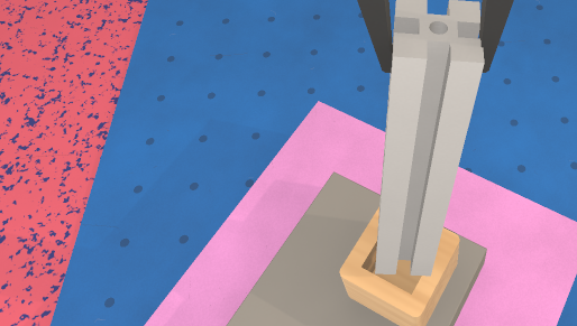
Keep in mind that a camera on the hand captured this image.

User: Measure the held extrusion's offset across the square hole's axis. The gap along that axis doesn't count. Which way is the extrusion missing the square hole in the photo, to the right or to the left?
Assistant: It's missing it to the right.
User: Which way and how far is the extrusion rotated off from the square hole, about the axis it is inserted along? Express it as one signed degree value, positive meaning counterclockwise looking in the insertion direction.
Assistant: +28°
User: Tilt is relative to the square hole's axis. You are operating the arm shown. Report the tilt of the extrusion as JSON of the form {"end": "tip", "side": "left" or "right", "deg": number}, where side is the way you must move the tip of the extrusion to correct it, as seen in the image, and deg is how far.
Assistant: {"end": "tip", "side": "right", "deg": 7}
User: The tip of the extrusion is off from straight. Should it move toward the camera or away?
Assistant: away
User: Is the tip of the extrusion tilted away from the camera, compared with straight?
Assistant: No
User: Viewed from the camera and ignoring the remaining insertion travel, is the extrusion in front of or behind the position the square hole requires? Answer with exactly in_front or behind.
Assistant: behind
